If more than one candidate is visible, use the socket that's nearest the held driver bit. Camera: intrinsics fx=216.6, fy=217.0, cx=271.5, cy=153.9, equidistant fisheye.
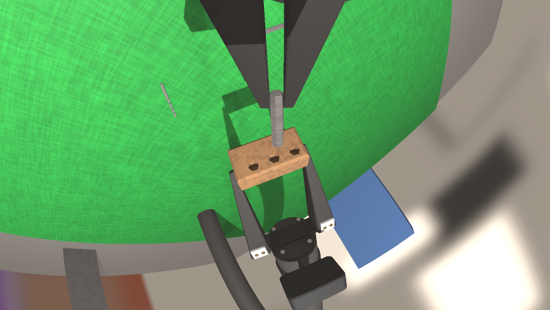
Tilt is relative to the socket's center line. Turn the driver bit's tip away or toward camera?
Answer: away
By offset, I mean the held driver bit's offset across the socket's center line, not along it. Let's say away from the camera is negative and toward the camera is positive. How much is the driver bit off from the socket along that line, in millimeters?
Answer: +1.8 mm
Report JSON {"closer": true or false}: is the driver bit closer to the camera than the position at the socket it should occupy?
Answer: {"closer": true}
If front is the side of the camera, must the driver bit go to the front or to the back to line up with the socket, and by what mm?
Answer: To the back, 1.8 mm.
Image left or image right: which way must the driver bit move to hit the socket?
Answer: Image left
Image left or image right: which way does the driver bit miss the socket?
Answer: Image right
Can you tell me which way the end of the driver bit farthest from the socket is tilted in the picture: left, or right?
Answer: Right
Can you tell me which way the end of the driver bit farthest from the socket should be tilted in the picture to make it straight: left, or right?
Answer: Left
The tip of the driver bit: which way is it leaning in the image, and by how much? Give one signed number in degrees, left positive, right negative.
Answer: 2°
